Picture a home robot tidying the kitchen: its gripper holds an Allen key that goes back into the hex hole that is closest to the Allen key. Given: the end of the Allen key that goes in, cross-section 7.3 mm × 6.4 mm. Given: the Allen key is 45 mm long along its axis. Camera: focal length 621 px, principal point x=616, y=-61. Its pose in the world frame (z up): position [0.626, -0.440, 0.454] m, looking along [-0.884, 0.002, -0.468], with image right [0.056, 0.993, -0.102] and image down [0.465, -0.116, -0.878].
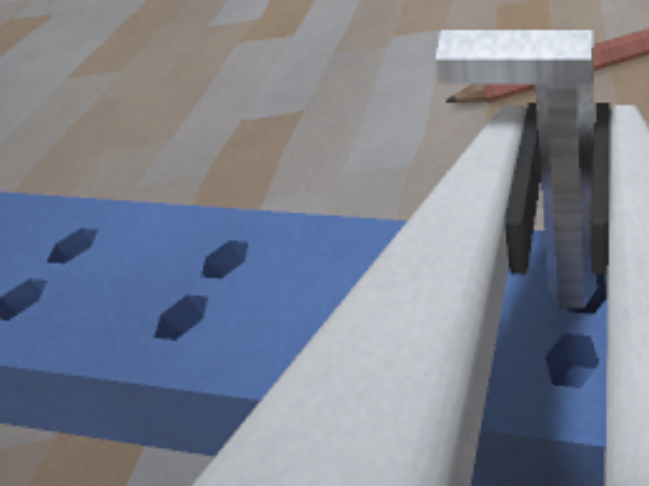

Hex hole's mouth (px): x=585, y=291
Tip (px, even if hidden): x=572, y=290
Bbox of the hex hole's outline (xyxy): [561, 269, 610, 314]
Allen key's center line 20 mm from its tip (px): x=568, y=189
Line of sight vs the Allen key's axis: 37°
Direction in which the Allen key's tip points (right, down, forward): [0.00, 0.92, 0.40]
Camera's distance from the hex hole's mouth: 11.1 cm
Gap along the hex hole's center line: 3.7 mm
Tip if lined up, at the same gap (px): x=582, y=276
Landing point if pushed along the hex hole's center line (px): x=575, y=304
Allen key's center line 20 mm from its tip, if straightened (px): x=552, y=199

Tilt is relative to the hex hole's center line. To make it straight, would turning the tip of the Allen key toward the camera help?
No

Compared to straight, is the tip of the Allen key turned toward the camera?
Yes

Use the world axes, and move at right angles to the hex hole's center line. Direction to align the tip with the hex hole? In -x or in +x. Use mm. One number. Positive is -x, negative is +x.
+2.0

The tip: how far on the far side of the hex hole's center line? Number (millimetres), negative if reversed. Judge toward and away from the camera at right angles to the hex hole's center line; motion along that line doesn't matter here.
-1.7

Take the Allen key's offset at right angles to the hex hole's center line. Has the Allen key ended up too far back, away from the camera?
No

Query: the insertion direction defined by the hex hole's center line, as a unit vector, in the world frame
[0.00, 0.00, -1.00]

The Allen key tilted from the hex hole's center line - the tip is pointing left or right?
Left

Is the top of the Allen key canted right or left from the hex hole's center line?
Right
